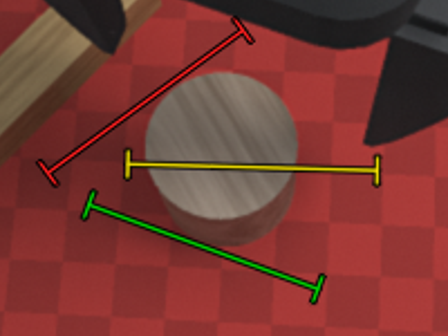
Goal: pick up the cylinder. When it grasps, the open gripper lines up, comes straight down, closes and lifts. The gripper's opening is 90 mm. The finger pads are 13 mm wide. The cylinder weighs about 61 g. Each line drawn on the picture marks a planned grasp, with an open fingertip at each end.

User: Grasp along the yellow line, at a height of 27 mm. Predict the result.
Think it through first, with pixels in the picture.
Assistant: Open fingertips: [127, 164] and [377, 170]
Way in: clear.
The fingers overlap it by 21 mm from their tips.
Width at the pads: 51 mm
Once gripped, the pads press on it head-on.
Weight: about 61 g
Center of mass: [224, 164], 2 mm horizontally from the middle of where it's gripped
The pads can hold that.
Answer: It's held firmly, and lifts cleanly.
